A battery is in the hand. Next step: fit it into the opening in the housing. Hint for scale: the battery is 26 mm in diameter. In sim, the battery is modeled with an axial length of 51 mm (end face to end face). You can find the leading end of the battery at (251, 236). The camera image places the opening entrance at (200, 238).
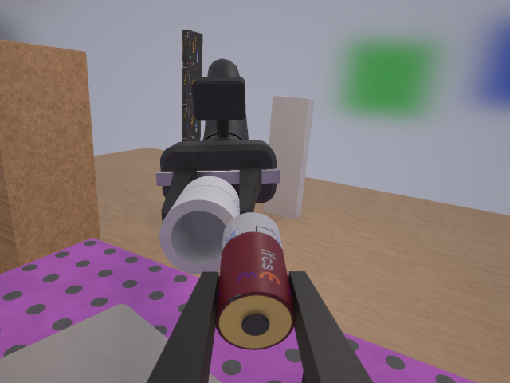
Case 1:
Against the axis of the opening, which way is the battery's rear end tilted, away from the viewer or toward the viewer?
Away
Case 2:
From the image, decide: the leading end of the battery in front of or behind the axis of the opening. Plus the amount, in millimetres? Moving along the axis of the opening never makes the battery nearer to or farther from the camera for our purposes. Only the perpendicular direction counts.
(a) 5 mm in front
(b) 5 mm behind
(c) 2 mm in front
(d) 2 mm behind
a
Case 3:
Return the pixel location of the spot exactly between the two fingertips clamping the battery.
(253, 283)
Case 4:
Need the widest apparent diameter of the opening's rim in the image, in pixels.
58
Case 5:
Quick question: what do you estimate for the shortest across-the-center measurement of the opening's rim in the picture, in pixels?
53
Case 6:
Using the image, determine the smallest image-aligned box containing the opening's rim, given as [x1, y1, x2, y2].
[171, 211, 228, 264]
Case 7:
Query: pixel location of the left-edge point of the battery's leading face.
(223, 234)
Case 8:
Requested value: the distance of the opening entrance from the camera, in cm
16.0 cm
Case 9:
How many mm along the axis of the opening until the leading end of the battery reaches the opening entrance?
5 mm
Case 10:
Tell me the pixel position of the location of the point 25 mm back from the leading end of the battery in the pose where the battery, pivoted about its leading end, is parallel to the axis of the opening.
(253, 261)
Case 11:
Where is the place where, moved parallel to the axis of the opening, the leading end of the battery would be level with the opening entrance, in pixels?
(251, 232)
